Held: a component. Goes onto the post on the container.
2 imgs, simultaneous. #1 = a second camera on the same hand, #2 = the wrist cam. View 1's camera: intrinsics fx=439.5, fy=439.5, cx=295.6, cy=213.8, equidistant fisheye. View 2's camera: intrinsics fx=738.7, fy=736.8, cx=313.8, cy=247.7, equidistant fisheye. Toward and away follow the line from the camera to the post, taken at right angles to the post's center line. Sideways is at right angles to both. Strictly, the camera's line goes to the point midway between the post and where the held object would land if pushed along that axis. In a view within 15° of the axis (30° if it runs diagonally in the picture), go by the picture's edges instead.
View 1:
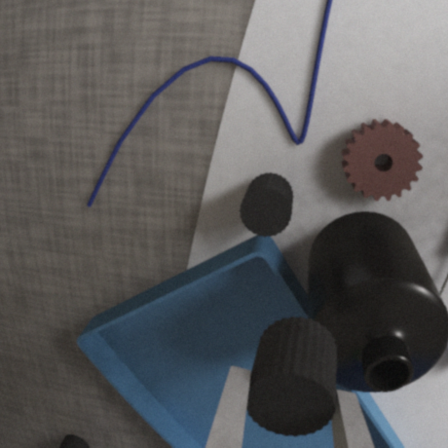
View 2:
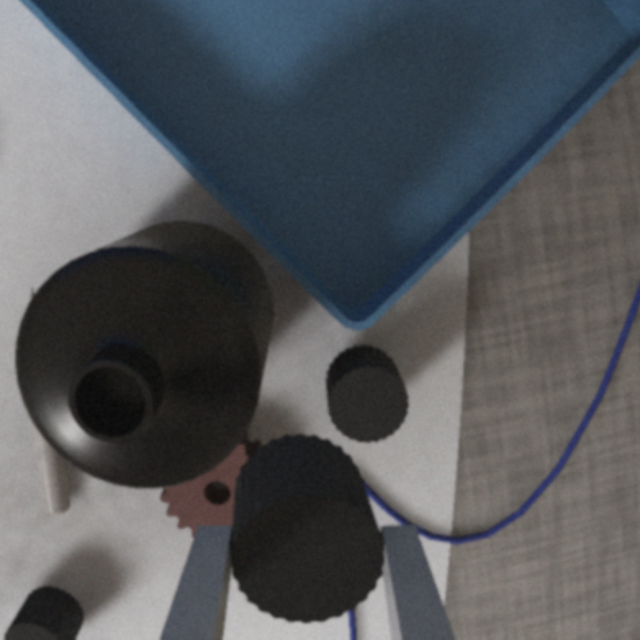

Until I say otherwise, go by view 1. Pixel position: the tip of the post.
(389, 375)
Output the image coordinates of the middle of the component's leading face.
(297, 348)
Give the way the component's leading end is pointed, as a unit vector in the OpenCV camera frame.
[0.09, -0.34, 0.94]
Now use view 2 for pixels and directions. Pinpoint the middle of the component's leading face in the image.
(299, 492)
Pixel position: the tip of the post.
(109, 402)
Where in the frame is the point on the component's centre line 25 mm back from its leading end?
(307, 555)
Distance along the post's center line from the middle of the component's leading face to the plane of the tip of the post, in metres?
0.0133 m
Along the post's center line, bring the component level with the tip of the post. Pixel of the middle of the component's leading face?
(299, 465)
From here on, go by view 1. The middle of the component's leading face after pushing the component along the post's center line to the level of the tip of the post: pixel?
(298, 325)
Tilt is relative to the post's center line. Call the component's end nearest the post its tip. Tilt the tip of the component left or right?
Left
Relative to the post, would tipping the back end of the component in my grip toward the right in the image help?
Yes
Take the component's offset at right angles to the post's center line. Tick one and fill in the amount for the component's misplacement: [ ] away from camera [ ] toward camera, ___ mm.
Toward camera, 29.1 mm
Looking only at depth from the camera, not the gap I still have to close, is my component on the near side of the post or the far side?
It's on the near side.
